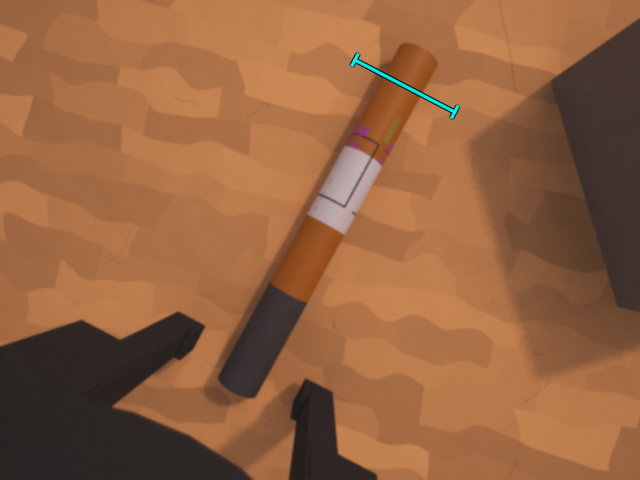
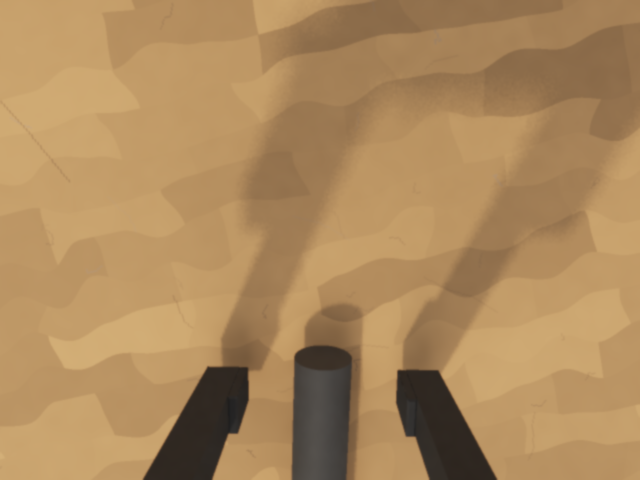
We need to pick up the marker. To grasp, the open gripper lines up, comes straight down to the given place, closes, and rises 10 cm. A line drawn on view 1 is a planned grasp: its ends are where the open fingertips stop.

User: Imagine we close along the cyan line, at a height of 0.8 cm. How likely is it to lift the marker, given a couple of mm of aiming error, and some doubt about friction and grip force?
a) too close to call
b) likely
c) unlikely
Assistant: b
